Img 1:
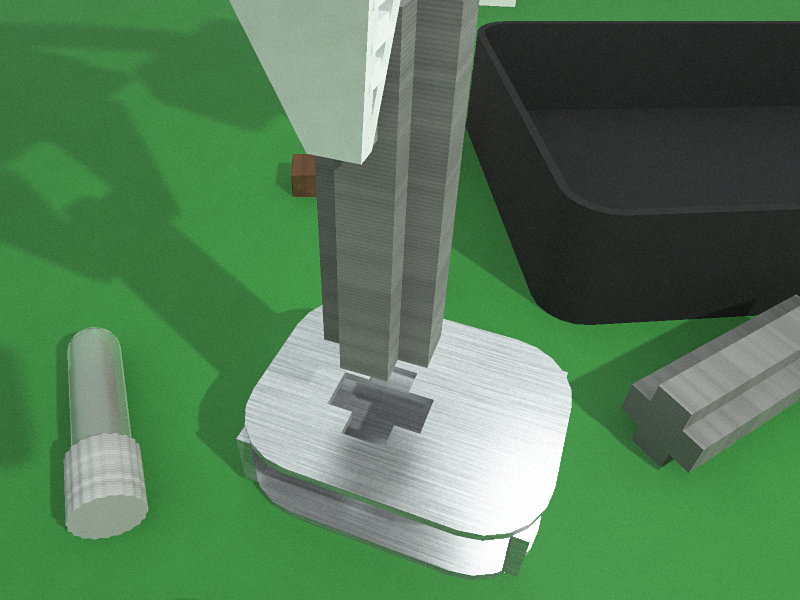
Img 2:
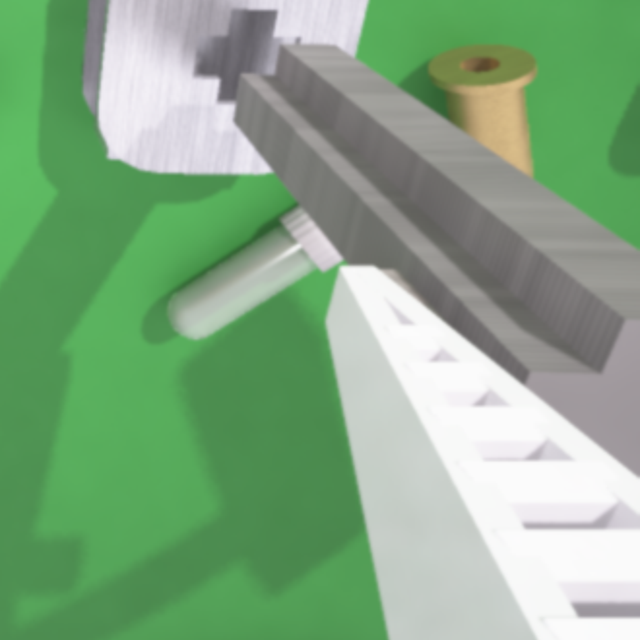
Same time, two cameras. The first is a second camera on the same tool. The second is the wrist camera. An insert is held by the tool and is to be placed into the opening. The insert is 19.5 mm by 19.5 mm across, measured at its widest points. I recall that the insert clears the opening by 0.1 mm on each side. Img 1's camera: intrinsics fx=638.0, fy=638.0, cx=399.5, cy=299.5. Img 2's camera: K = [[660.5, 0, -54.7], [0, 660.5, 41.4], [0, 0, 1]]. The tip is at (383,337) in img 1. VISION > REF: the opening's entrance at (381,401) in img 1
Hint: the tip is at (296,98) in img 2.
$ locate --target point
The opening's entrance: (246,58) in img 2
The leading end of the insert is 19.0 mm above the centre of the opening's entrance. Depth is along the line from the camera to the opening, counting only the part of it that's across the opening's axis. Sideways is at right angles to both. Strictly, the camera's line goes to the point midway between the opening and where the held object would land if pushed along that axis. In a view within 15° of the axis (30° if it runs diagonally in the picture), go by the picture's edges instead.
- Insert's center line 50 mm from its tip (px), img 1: (391,62)
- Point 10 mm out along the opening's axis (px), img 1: (382,369)
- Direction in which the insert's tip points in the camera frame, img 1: [-0.04, 0.75, 0.65]
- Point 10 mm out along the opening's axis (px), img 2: (270,78)
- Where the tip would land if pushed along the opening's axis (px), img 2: (246,58)
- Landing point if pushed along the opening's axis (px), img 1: (380,401)
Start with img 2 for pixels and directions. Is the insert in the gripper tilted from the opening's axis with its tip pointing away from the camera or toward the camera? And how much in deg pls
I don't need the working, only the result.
Away, 1 degree
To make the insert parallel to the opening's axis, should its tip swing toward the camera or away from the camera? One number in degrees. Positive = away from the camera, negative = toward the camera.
-1
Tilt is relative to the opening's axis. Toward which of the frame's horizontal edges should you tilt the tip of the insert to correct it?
Toward the bottom edge
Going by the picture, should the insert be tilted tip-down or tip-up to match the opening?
tip-down
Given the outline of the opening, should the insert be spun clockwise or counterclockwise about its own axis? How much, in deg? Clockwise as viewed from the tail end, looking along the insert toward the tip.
Clockwise, 1 degree
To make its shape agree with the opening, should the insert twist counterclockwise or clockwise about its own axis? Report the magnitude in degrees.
Clockwise, 1 degree
